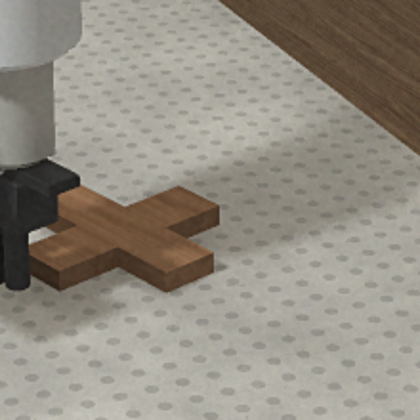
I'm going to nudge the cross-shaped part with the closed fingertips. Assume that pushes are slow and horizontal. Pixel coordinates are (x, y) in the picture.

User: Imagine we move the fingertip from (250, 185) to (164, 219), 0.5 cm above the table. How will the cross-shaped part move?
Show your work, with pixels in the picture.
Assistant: In the picture, it goes mostly left.
The center of mass is at (121, 236).
The push's line passes through the center of mass.
Pushing left, through the center of mass, slides it with almost no turn.
Answer: It slides along with almost no turn.
